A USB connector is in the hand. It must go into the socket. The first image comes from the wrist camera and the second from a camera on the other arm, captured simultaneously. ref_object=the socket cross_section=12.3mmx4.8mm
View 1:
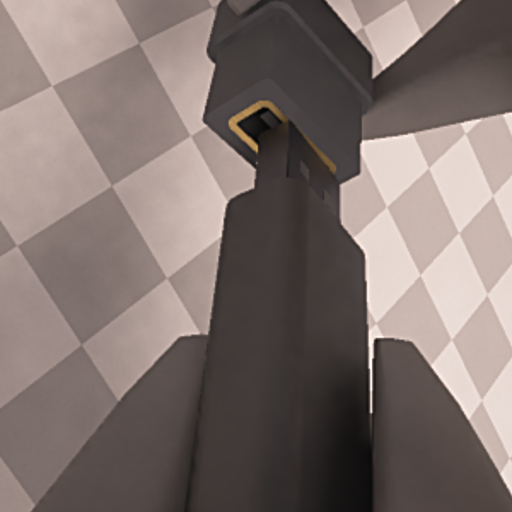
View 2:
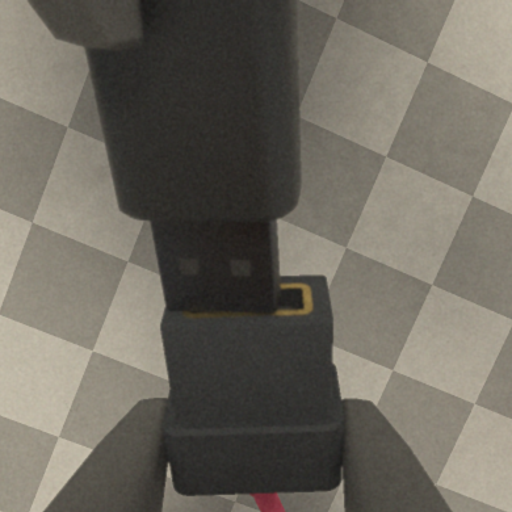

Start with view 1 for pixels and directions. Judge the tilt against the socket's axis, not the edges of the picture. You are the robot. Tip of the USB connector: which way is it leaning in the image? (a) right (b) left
b
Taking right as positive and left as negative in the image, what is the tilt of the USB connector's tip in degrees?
-2.0°
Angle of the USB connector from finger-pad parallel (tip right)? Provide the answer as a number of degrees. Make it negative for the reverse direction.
-1.9
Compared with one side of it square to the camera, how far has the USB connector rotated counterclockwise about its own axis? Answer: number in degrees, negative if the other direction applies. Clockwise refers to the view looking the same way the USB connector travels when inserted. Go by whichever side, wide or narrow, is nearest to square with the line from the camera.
33.2
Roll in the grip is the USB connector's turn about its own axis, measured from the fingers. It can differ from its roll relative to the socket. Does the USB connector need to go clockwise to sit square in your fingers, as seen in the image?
Yes
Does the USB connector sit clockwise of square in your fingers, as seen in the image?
No
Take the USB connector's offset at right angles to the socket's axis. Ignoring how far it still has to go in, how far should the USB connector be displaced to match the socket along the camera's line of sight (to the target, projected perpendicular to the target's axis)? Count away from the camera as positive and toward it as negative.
-1.4 mm
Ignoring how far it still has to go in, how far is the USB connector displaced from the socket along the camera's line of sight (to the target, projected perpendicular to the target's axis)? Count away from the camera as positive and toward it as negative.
+1.4 mm
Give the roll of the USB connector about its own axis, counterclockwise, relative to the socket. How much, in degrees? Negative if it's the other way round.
-7.5
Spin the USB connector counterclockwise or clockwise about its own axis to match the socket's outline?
Counterclockwise
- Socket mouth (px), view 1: (283, 146)
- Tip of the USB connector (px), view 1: (301, 158)
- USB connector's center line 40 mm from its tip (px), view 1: (287, 475)
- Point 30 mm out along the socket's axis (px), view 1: (258, 361)
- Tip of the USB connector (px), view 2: (224, 302)
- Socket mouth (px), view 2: (248, 300)
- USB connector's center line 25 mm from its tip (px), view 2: (196, 59)
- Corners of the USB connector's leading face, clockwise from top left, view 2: (176, 289), (281, 292), (276, 315), (165, 312)
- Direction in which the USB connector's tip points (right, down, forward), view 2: [0.04, 0.83, 0.56]
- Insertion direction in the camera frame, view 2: [0.03, 0.84, 0.54]
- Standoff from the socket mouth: 0.03 cm
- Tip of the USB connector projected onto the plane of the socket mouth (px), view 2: (224, 304)
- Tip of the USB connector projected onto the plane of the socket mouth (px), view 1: (301, 157)
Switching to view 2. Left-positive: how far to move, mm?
-2.6 mm
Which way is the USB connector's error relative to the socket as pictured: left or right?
Left
